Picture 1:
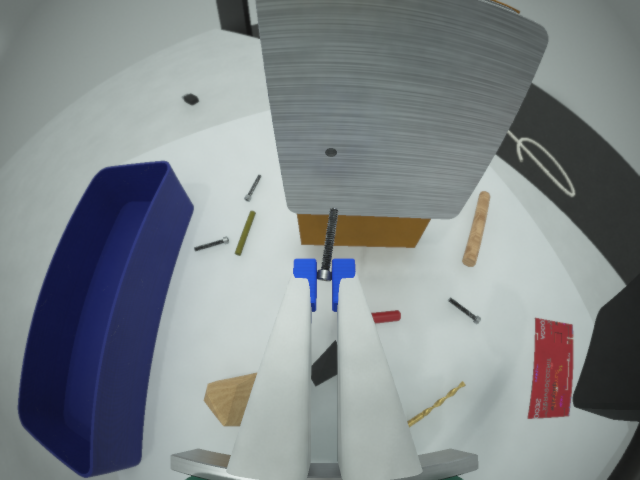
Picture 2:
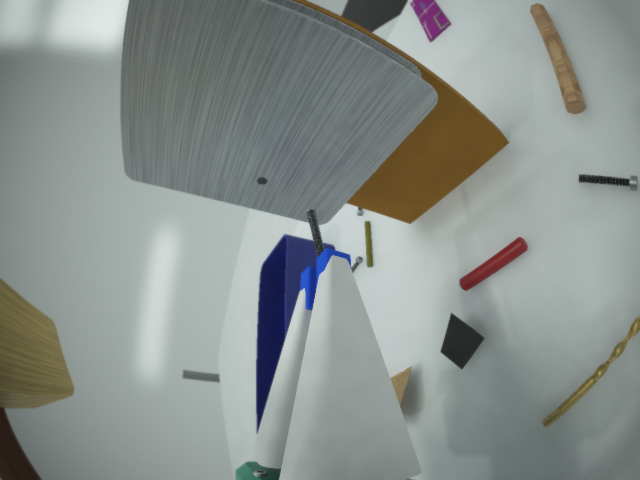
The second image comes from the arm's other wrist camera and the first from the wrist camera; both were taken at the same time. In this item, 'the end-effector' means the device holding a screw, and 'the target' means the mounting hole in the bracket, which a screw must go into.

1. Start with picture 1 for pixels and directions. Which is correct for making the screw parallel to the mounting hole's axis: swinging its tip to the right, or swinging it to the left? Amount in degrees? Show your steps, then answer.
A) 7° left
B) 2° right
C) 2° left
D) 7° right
Tip at (334, 209)
30 mm back along its center line: (323, 278)
If it were straight, that would be at (333, 274)
The difference has a component of 9.3 px to the left
At about 2.6 px/mm, that's 9.3 / 2.6 = 3.6 mm
Its back end leans asin(3.6 / 30) = 7° that way, so its tip points to the right
Answer: A
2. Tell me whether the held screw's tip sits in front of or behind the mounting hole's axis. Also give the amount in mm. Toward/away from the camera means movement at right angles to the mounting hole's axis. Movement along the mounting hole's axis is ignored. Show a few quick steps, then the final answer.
Picture 1: tip at (334, 209), mounting hole at (331, 152)
Picture 2: tip at (311, 210), mounting hole at (262, 181)
Let g be the gap along the axis, d the offset away from picture 1's camera, and s the offset to the right in picture 1
s ≈ 1.9 mm
In picture 1 it looks 24.1 mm out along the axis: 0.65 g + 0.76 d - 0.01 s = 24.1
In picture 2 it looks 22.3 mm across the axis (right is positive): 0.98 d + 0.21 s = 22.3
Solving: g = 11.0 mm, d = 22.3 mm
Answer: behind, 22.3 mm
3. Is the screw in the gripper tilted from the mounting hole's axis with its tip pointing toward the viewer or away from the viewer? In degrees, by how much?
toward, 15°
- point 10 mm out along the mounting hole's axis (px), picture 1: (330, 170)
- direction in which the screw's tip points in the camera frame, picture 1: [0.15, -0.95, 0.27]
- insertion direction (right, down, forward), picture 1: [0.03, -0.86, 0.51]
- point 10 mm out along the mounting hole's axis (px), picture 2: (259, 198)
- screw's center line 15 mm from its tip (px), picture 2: (318, 243)
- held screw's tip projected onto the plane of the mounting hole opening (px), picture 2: (310, 191)
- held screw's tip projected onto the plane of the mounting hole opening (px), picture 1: (334, 190)
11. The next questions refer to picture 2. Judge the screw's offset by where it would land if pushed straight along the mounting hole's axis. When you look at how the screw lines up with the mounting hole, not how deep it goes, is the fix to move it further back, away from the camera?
No
